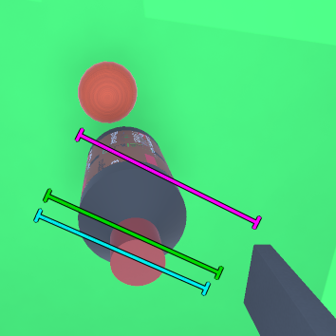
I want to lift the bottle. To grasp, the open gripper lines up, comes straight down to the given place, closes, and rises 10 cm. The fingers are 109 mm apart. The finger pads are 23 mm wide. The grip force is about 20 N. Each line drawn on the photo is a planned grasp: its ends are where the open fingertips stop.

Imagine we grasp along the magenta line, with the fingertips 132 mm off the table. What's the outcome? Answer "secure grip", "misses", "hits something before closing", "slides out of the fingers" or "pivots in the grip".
misses
